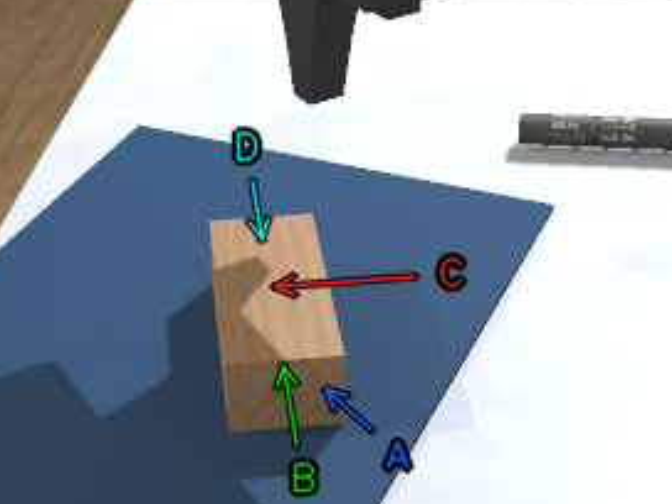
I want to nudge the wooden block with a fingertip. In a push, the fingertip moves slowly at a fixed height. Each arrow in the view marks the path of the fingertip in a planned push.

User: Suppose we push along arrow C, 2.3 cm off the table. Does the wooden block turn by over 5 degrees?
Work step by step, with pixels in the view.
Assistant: The push goes from (415, 276) to (275, 286).
In the view, it goes mostly left.
The center of mass is at (273, 316). Projected to the push's height, it's at (272, 304).
The push's line passes above the center of mass.
Pushing left, above the center of mass, turns it counterclockwise.
Answer: Yes.
